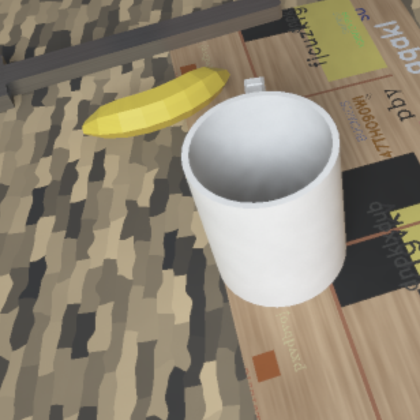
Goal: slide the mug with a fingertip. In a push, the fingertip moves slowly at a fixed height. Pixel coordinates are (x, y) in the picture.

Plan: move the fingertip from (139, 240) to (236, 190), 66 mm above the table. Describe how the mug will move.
It slides along with almost no turn.
